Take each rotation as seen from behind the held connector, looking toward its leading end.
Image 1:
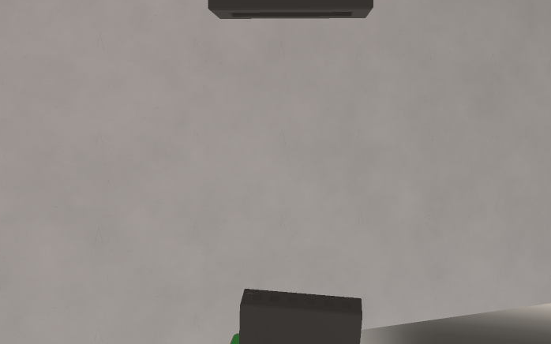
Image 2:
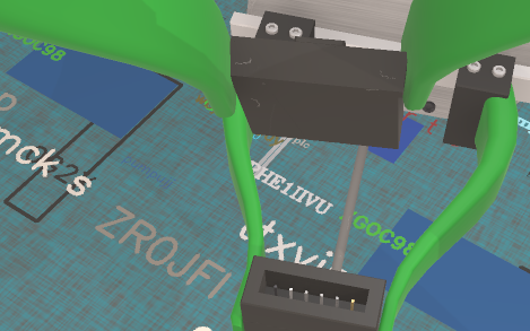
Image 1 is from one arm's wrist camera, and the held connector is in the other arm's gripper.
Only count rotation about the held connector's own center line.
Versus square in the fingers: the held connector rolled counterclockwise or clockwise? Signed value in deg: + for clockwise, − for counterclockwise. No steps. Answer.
11
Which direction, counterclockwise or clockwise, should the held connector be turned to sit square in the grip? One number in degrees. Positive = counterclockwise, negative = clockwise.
11
